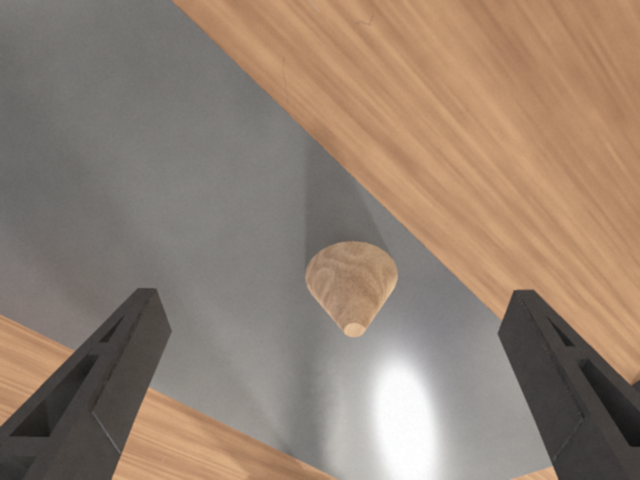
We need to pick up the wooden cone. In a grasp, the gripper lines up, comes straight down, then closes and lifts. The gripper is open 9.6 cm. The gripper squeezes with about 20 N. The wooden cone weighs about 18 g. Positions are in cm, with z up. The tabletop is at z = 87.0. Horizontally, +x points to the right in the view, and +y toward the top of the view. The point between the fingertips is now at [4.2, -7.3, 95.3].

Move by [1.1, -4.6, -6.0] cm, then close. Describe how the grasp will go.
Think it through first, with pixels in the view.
Open fingertips: [253, 285] and [456, 286]
Their height above the table: 2.3 cm
Way in: clear.
The fingers overlap it by 1.0 cm from their tips.
They meet a corner or a slope.
That's too steep for friction to hold.
Answer: It slips out of the fingers as they lift.

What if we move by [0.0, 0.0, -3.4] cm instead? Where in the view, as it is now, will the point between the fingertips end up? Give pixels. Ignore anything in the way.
[332, 239]

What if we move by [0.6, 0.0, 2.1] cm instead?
[356, 376]

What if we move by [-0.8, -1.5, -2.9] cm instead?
[309, 280]

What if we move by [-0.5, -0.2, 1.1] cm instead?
[312, 346]

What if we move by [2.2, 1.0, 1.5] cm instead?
[426, 330]

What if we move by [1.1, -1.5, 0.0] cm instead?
[369, 345]

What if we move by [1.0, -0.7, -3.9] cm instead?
[359, 248]
